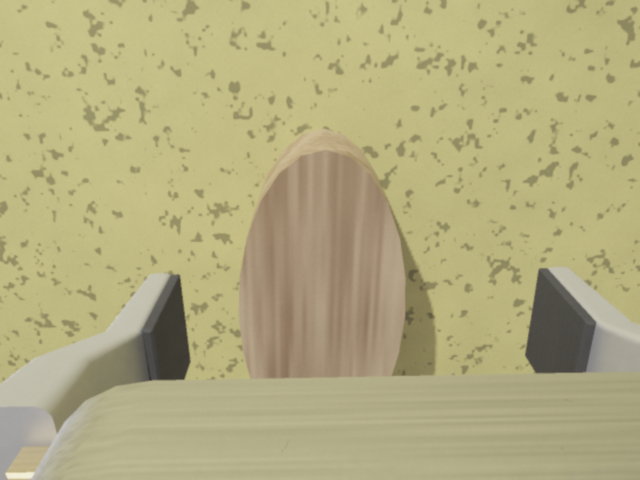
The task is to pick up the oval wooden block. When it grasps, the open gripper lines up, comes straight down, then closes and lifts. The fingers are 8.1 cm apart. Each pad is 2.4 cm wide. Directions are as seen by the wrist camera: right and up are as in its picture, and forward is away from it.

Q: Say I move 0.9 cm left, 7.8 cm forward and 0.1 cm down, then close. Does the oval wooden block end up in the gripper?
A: Yes.

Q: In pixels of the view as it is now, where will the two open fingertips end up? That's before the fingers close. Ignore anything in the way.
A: (213, 291) and (428, 287)

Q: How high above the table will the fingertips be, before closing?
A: 1.9 cm
